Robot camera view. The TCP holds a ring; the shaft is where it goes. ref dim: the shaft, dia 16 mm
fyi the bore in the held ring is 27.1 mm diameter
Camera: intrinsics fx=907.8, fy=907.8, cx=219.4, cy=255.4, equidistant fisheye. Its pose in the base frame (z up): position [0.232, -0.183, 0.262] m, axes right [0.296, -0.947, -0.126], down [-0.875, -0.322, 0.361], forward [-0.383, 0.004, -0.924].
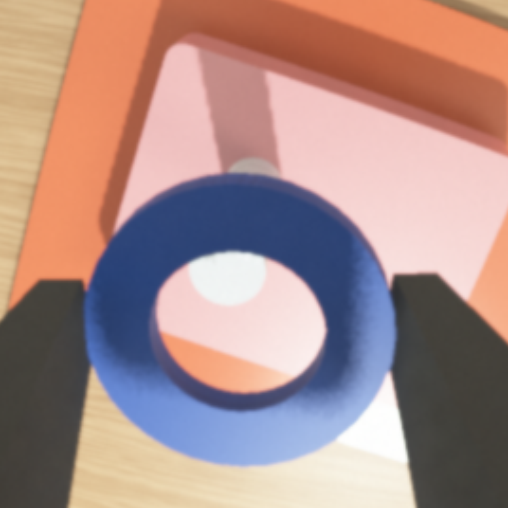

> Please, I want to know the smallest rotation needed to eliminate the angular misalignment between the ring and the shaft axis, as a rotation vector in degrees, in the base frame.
[0, 0, 0]

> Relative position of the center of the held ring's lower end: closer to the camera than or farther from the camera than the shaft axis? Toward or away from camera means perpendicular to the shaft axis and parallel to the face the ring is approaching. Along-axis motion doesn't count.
closer

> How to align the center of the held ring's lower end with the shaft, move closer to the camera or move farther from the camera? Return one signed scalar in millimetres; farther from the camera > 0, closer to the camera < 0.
11

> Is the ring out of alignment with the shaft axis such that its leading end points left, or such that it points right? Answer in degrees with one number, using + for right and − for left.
0

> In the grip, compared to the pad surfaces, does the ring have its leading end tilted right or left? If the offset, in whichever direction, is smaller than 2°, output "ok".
right

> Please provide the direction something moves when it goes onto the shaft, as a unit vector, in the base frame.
[0.00, 0.00, -1.00]

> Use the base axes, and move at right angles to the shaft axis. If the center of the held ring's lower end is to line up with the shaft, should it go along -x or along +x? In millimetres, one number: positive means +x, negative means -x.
-12

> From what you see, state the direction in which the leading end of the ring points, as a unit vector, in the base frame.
[-0.01, 0.00, -1.00]
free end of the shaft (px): x=227, y=269
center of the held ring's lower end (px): x=241, y=318
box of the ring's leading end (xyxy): [94, 172, 392, 445]
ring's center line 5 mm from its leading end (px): x=237, y=331
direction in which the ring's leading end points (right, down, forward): [0.12, -0.36, 0.93]
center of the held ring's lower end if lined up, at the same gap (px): x=195, y=369
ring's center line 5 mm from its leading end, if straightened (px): x=237, y=331
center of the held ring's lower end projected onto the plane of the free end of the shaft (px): x=263, y=226
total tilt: 0°
